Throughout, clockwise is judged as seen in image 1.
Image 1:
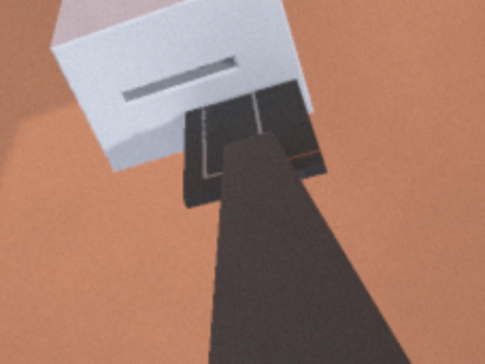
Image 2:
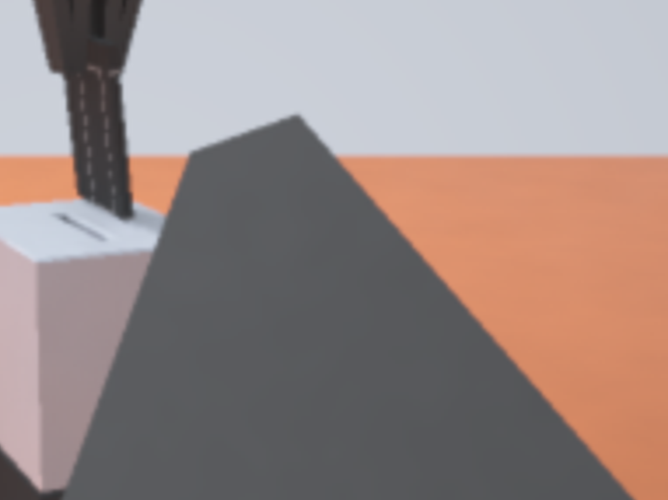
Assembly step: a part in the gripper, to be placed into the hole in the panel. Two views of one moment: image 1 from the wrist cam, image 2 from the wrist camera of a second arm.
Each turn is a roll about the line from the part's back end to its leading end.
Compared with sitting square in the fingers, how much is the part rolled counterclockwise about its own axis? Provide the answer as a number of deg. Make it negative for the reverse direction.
0
